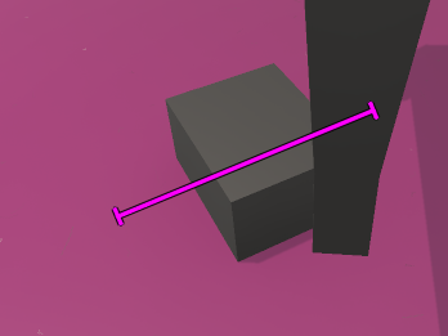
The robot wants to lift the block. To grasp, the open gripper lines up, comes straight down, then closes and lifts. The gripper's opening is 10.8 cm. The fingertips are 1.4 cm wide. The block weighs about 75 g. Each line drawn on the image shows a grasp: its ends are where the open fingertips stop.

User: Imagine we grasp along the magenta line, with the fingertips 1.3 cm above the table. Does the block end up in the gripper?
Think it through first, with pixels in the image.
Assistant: Open fingertips: (117, 216) and (373, 110)
Way in: clear.
The fingers overlap it by 1.8 cm from their tips.
Width at the pads: 4.6 cm
Once gripped, the pads press on it head-on.
Weight: about 75 g
Center of mass: (257, 154), 0.1 cm horizontally from the middle of where it's gripped
The pads can hold that.
Answer: Yes.
